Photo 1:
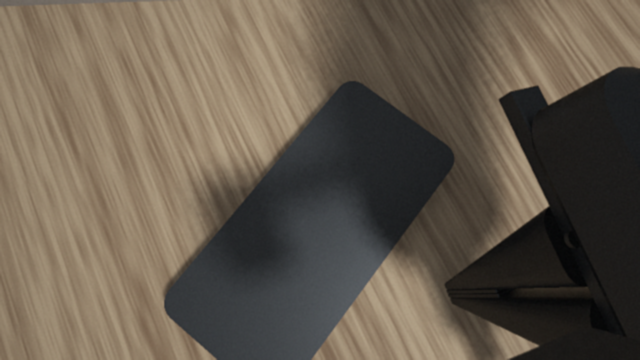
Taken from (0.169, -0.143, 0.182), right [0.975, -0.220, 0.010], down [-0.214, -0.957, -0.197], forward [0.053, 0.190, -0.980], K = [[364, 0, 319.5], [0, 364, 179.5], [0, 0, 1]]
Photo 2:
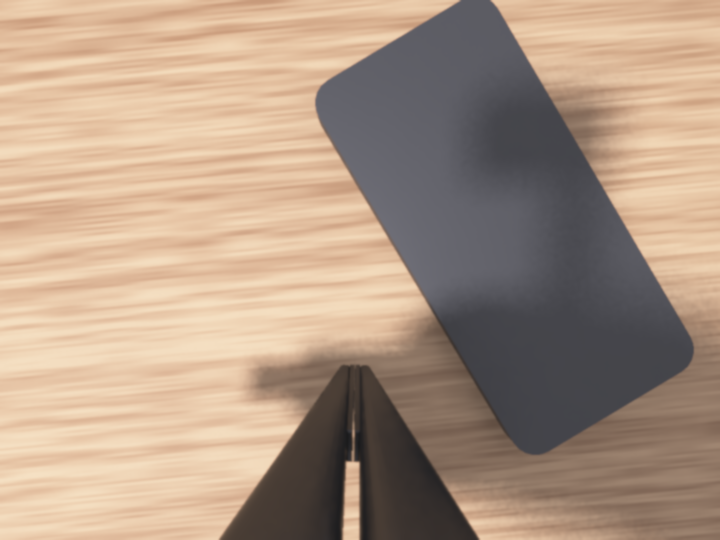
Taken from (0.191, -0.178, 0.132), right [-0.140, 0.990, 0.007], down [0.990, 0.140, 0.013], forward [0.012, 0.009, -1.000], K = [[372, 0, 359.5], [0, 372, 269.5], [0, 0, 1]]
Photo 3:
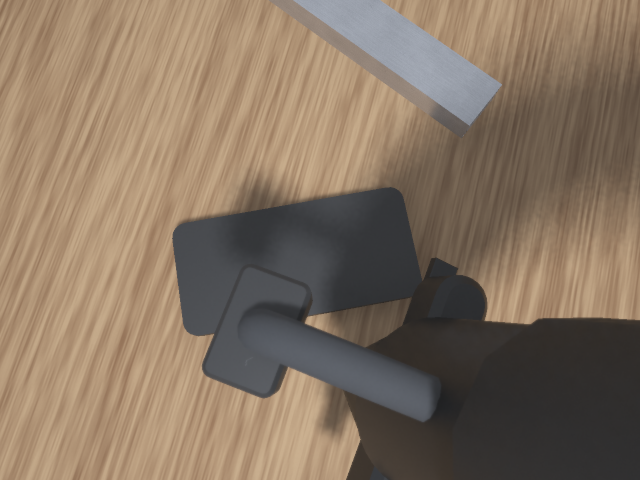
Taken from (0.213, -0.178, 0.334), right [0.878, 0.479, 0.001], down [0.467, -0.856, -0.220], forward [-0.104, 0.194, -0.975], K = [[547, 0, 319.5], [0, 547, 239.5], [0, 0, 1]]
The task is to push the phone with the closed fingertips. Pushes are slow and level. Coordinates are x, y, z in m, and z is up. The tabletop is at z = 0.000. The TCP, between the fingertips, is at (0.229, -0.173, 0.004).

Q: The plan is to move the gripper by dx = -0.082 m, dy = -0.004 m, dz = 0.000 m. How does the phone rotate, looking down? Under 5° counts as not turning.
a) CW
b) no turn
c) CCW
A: a
